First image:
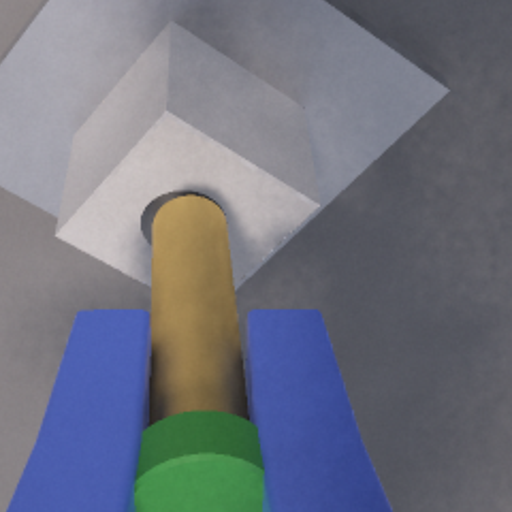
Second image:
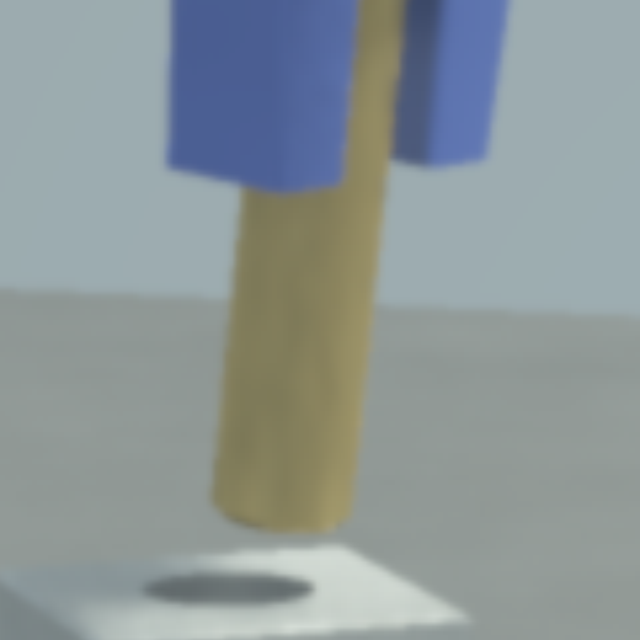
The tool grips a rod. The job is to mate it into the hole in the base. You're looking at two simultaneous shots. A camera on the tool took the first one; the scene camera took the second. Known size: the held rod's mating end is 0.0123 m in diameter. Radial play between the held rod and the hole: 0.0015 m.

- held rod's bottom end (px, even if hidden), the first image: [189, 224]
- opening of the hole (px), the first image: [183, 224]
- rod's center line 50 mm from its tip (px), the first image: [200, 457]
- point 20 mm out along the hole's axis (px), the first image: [181, 308]
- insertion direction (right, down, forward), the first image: [-0.01, -0.54, 0.84]
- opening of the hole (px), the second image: [228, 589]
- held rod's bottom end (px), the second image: [280, 516]
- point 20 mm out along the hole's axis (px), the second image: [226, 366]
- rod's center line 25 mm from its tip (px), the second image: [308, 240]
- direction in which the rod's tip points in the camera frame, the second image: [-0.15, 0.94, 0.29]
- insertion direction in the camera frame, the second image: [-0.03, 0.98, 0.20]
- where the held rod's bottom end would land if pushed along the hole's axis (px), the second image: [281, 599]
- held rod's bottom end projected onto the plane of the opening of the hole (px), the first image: [189, 195]
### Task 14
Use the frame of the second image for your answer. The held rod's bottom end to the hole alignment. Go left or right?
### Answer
left
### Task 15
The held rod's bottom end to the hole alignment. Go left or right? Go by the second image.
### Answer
left
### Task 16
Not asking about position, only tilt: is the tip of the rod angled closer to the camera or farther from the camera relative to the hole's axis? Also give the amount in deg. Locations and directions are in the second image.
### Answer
farther, 7°
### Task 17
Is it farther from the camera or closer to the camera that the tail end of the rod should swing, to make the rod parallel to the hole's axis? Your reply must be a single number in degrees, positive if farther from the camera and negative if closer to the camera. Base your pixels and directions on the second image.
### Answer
7
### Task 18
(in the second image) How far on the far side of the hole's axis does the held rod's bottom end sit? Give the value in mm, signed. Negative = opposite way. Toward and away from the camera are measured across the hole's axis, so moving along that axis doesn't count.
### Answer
-4.7
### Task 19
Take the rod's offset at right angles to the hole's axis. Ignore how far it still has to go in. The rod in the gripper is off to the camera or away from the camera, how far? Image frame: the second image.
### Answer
To the camera, 4.7 mm.
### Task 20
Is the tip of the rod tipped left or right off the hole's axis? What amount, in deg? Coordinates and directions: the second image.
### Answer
left, 6°
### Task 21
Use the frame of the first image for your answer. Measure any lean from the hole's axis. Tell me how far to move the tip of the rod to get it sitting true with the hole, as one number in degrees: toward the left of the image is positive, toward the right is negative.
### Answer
-2°
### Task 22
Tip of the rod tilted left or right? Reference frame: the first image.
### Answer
Left
